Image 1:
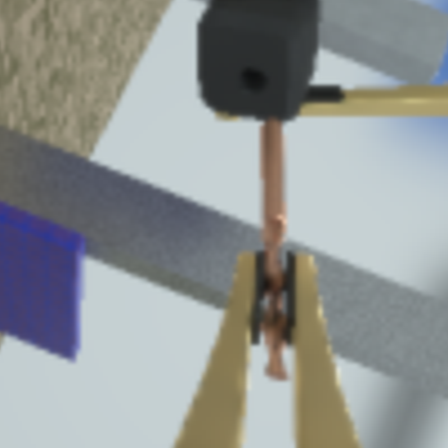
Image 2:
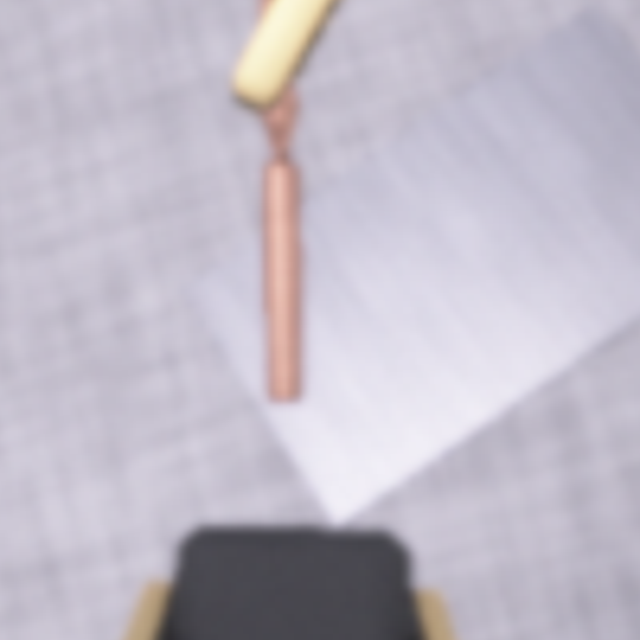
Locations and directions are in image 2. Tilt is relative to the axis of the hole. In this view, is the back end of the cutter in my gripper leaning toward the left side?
Yes
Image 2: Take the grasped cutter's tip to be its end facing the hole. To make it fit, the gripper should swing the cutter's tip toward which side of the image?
Left
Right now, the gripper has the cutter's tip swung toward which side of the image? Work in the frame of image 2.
Right
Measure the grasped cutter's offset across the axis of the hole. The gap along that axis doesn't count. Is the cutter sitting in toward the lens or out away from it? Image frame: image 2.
in
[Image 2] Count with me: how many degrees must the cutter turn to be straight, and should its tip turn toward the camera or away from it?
14 degrees, toward the camera.
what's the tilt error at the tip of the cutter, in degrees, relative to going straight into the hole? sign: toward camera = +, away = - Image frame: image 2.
-14°
